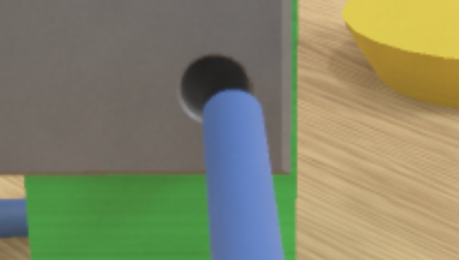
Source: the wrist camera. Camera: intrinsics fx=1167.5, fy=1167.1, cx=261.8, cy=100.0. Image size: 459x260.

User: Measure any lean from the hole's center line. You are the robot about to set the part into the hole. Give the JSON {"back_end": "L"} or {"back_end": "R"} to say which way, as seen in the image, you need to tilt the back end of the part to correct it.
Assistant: {"back_end": "L"}
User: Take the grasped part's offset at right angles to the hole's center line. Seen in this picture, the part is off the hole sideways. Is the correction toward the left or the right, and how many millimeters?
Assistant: Toward the left, 3.0 mm
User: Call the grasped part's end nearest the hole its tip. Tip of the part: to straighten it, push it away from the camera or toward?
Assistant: Away
